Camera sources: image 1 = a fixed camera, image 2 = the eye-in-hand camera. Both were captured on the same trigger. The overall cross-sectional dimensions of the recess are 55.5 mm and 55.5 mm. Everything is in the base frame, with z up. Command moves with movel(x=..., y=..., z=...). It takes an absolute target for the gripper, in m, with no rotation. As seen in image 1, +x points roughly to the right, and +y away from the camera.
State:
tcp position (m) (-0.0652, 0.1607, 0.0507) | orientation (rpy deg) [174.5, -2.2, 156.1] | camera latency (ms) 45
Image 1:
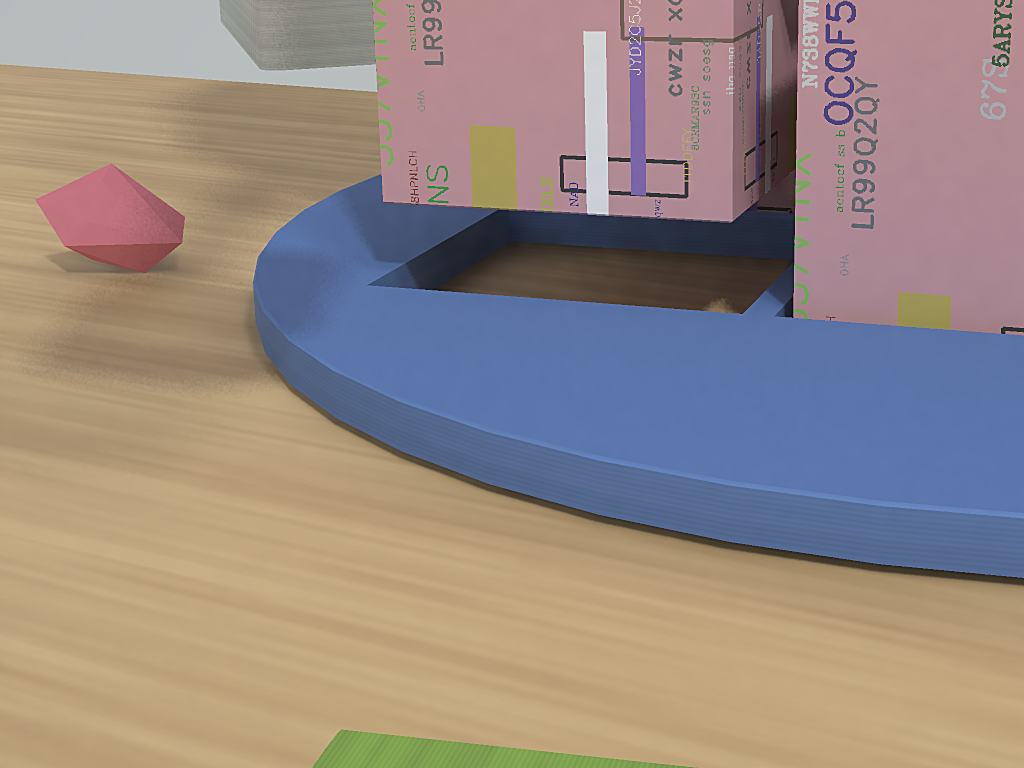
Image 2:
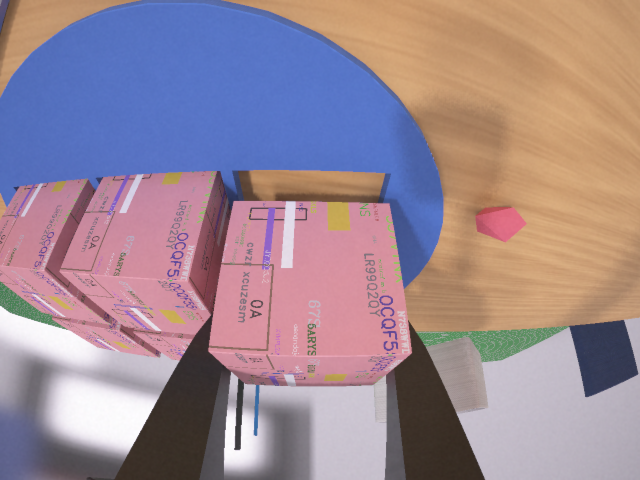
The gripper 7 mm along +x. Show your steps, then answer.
Now at (-0.0652, 0.1607, 0.0507)
Move by (0.0070, 0.0000, 0.0000)
x: -0.0652 + 0.0070 = -0.0582
y: 0.1607 + 0.0000 = 0.1607
z: 0.0507 + 0.0000 = 0.0507
Answer: movel(x=-0.0582, y=0.1607, z=0.0507)
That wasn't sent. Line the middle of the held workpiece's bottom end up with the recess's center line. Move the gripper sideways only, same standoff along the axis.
movel(x=-0.0653, y=0.1599, z=0.0507)
